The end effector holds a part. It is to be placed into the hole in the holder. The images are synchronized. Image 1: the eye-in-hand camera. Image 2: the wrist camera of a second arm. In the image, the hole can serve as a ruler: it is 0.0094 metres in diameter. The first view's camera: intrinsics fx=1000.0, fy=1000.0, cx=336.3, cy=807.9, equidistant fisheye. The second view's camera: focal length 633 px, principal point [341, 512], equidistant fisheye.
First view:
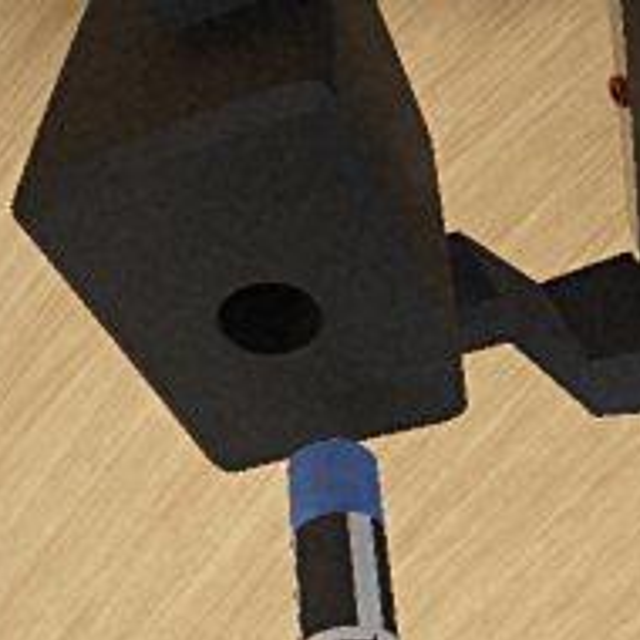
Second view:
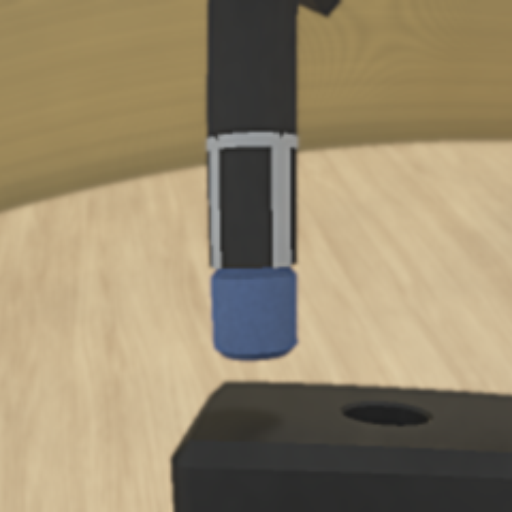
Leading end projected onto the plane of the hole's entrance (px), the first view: [331, 414]
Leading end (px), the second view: [255, 353]
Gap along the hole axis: 6.1 mm

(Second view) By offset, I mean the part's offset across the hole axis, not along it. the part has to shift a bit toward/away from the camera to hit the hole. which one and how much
away, 1.0 mm

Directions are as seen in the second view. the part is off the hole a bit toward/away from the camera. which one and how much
toward, 1.0 mm
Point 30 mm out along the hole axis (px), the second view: [406, 135]

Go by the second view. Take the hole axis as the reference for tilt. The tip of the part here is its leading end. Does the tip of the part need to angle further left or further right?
Further left
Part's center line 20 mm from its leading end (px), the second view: [251, 162]
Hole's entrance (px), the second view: [386, 412]

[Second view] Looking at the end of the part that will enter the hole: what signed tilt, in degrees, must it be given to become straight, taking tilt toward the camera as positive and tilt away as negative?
3.0°

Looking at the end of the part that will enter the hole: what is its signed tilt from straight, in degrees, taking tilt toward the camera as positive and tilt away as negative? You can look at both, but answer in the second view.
-3.0°
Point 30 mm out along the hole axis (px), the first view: [260, 596]

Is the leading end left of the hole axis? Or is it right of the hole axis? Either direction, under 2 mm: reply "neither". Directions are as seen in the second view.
Left

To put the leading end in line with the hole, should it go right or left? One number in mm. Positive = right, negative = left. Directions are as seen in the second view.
14.3
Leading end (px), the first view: [331, 460]
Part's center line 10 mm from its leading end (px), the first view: [339, 543]
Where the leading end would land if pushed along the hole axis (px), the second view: [254, 409]
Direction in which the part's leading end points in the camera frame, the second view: [-0.01, 0.89, 0.46]
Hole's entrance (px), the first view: [270, 323]
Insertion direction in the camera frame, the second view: [-0.05, 0.91, 0.41]

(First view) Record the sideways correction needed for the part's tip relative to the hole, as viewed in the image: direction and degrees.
Right, 3.8°

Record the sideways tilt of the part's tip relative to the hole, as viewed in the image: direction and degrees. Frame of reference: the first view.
Left, 3.8°
